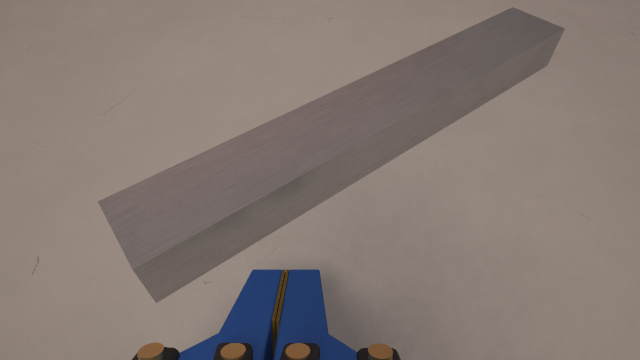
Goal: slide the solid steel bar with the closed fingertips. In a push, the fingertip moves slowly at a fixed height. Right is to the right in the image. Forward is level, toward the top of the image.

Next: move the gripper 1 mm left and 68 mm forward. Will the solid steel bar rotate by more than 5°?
Yes.

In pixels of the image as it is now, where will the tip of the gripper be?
(294, 139)

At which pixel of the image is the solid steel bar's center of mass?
(382, 115)

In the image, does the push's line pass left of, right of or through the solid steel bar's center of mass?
Left of it

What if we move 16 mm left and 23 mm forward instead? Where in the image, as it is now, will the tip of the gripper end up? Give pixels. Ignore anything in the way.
(242, 230)
